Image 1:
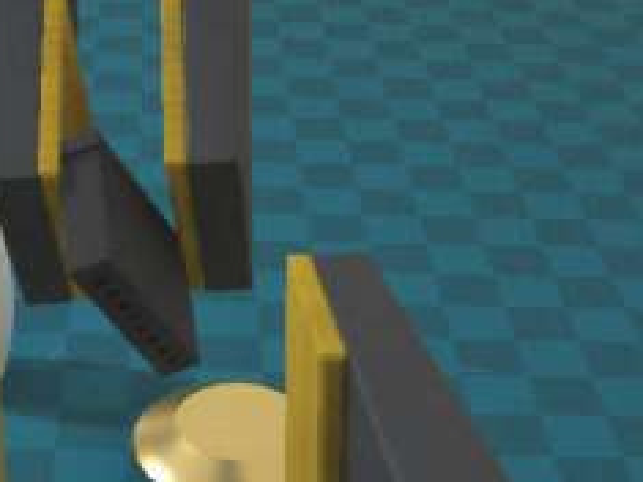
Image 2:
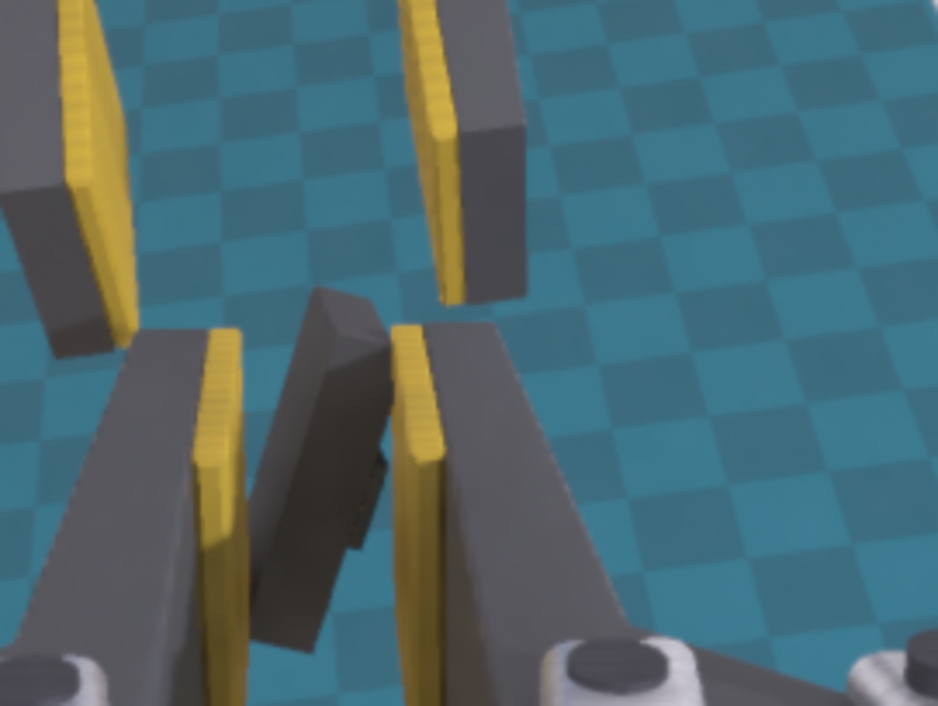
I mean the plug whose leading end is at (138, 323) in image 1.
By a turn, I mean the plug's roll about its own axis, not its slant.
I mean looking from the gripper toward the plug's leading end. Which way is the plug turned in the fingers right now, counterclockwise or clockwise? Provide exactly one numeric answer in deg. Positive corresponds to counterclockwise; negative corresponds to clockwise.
-18.1
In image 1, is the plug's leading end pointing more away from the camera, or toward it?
Toward
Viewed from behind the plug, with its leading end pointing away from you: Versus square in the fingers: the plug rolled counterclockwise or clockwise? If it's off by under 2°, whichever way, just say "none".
Clockwise
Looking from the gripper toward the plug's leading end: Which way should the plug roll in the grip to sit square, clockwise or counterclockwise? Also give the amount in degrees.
Counterclockwise, 18.1°
